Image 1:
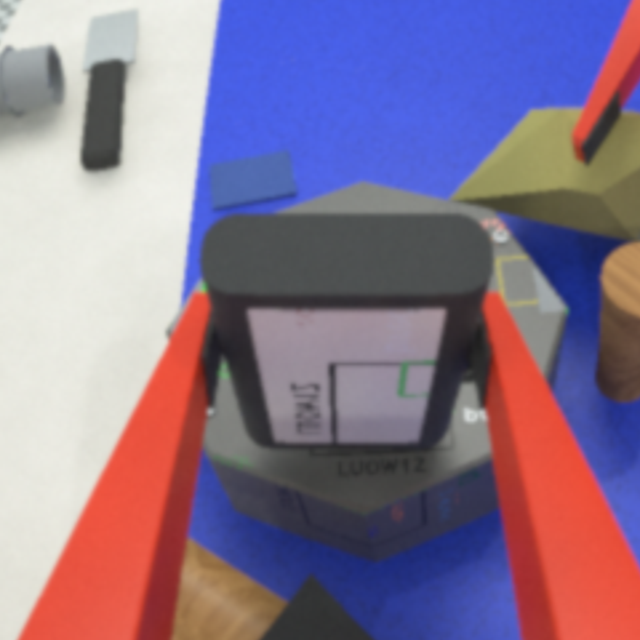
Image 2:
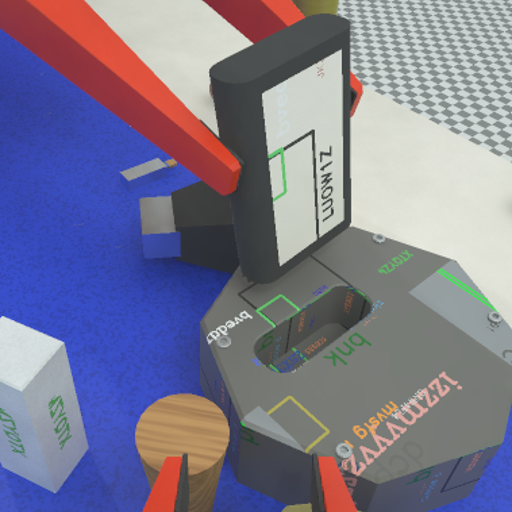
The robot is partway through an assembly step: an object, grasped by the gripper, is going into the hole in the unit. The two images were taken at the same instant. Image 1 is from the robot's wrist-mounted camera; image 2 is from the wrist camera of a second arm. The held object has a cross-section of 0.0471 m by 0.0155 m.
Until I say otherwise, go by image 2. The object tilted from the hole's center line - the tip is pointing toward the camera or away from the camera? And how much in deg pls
0 degrees
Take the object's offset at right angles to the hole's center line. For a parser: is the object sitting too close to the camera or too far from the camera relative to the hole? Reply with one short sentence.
It is too far from the camera.
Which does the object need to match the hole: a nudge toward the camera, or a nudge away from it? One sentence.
It needs a nudge toward the camera.
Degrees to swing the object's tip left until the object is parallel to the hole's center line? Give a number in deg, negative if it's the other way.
+10
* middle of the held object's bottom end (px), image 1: (346, 418)
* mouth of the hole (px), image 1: (406, 358)
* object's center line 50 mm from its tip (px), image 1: (346, 318)
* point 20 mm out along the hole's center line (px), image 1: (402, 313)
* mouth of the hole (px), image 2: (314, 325)
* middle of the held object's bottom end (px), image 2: (297, 244)
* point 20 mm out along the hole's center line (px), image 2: (322, 284)
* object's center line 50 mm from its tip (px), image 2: (287, 118)
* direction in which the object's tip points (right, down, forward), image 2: [0.11, 0.71, 0.69]
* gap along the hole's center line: 12 mm
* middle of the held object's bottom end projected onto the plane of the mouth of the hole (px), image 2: (293, 268)
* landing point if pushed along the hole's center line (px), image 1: (351, 442)
